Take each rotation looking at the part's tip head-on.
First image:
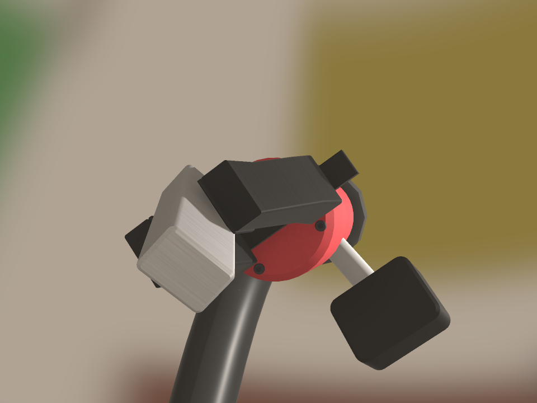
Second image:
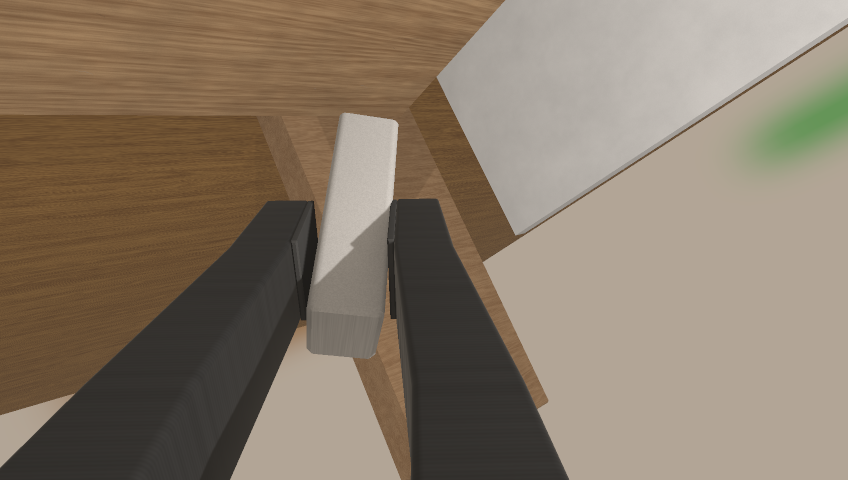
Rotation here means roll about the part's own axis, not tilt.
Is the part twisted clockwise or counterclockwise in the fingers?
Counterclockwise

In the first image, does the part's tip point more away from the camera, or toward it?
Toward

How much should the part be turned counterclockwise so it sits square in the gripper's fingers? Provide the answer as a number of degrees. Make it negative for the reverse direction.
-9.9
